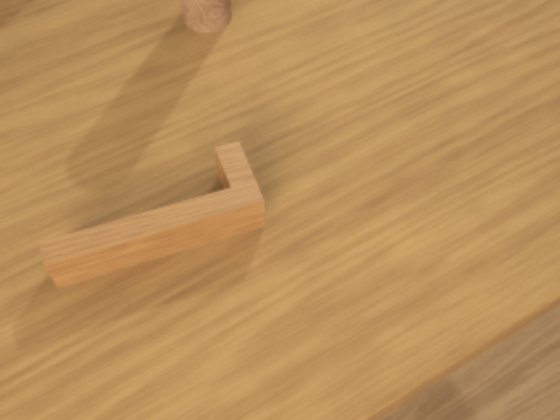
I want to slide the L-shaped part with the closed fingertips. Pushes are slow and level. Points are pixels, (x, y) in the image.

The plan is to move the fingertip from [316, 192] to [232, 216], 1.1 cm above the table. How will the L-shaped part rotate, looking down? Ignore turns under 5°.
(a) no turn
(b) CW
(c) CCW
a
